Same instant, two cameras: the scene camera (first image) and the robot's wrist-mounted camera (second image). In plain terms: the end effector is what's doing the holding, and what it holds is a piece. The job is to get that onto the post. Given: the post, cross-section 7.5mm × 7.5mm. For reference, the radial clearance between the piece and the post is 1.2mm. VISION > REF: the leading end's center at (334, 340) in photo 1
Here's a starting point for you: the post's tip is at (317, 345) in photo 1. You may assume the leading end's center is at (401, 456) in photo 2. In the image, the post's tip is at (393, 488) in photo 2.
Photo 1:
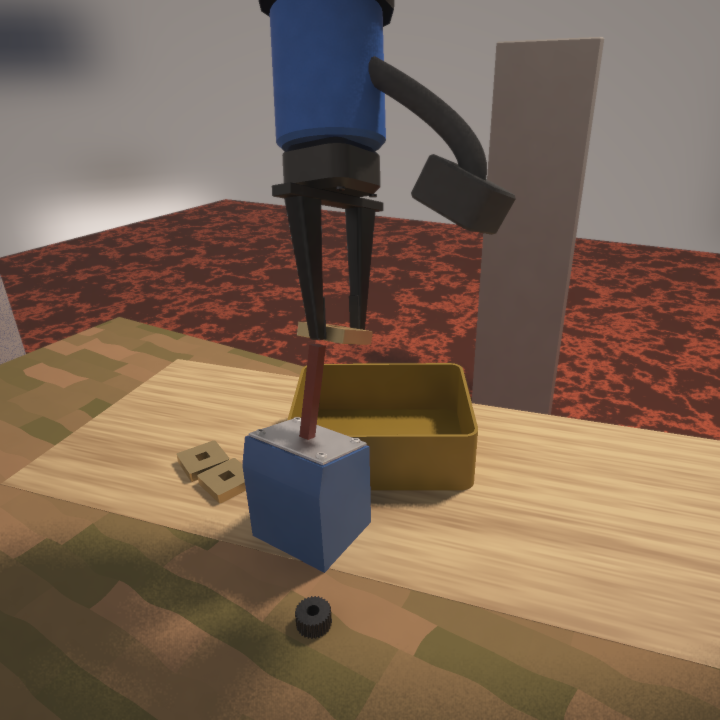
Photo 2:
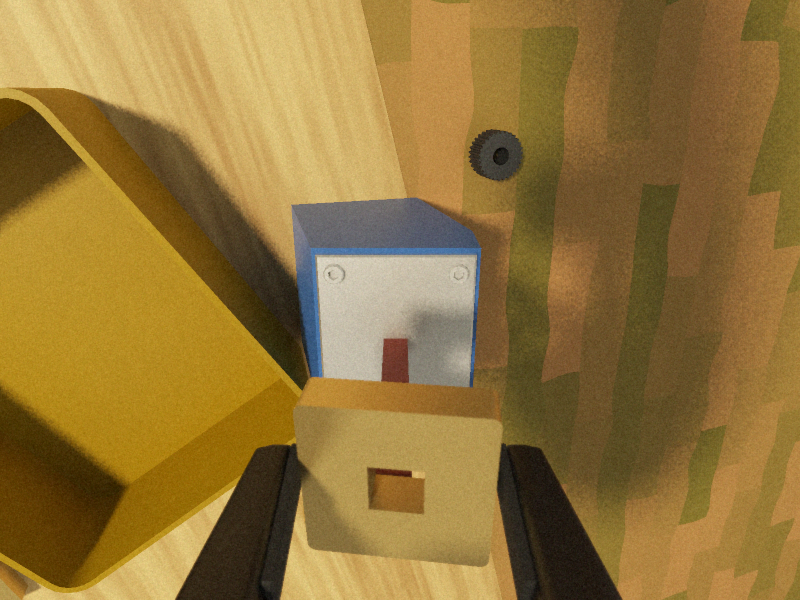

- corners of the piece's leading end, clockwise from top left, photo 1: (295, 335), (327, 336), (371, 344), (341, 343)
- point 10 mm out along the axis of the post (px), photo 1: (319, 329)
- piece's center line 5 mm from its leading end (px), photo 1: (335, 332)
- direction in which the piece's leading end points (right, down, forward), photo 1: [-0.14, 0.99, 0.10]
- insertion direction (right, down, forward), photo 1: [-0.13, 0.96, 0.23]
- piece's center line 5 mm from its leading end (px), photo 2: (398, 476)
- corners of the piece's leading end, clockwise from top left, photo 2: (306, 375), (500, 388), (486, 529), (319, 513)
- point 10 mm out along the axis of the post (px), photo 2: (393, 526)
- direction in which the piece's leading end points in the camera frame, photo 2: [0.12, -0.42, 0.90]
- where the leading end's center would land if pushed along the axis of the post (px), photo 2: (401, 435)
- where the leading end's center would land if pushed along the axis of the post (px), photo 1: (333, 350)

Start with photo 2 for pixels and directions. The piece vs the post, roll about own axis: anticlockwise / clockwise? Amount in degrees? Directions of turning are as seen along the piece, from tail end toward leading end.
0 degrees

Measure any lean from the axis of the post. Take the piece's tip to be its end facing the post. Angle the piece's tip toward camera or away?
away

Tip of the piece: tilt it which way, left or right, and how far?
7° to the left

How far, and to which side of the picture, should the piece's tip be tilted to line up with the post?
7° to the left

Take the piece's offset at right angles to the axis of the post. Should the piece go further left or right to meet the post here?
left

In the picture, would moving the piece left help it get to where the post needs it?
Yes

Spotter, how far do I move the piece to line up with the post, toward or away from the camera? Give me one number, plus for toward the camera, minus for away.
-13.2 mm

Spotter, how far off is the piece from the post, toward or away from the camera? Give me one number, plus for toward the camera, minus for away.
+13.2 mm

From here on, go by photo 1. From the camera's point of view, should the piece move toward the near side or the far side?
Toward the far side.
